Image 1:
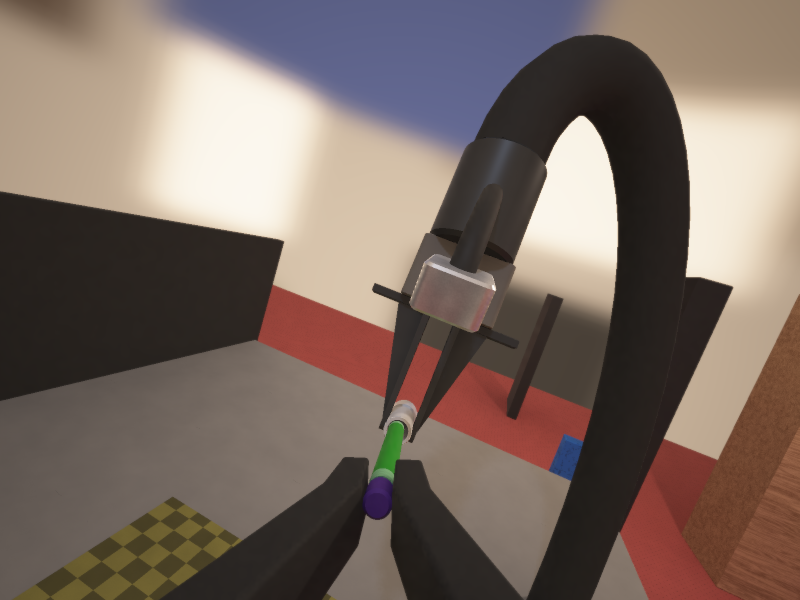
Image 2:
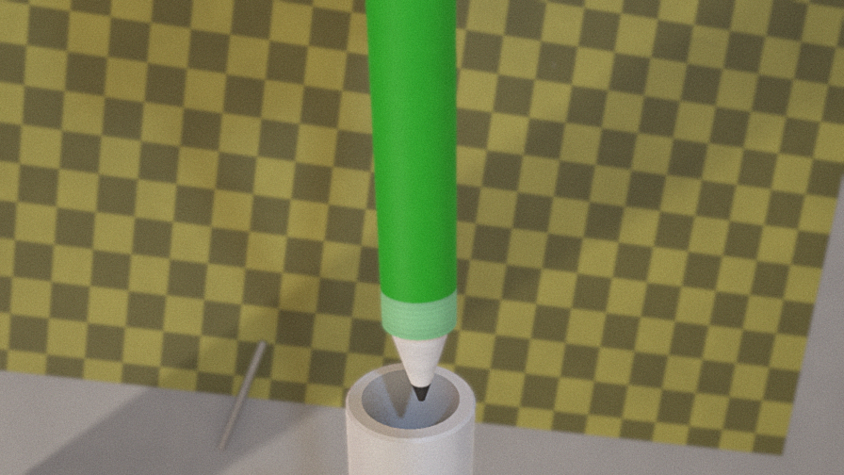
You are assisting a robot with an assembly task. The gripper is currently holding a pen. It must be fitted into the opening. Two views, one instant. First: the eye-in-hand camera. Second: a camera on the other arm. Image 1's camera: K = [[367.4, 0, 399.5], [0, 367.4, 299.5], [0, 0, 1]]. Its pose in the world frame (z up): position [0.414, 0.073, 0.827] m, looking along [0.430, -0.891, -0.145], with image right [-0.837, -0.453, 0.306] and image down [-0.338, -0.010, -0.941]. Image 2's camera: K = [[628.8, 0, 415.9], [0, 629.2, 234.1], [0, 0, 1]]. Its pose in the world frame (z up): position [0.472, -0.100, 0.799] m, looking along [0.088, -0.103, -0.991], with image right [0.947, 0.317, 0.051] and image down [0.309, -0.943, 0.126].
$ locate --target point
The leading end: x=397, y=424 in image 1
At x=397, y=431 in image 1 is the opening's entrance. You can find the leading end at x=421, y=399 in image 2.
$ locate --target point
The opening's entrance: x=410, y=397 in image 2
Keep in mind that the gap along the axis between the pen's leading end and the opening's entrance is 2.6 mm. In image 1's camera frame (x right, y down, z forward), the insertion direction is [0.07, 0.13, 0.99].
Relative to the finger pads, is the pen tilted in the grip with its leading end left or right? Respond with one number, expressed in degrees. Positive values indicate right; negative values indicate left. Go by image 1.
1
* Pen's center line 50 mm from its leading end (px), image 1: x=391, y=446
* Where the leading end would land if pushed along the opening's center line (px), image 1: x=397, y=423

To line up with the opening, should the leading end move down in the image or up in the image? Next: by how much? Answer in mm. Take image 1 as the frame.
Down, 4.2 mm
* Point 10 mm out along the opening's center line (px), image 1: x=396, y=434
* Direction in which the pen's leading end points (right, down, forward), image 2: [0.03, 0.93, 0.37]
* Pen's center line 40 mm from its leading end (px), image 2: x=413, y=84

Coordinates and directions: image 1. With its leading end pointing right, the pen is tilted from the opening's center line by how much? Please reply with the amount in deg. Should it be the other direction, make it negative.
-1
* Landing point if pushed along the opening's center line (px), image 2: x=421, y=415

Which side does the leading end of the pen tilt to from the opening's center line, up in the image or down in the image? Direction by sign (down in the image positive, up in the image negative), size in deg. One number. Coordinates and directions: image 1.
0
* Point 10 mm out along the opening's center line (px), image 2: x=410, y=333
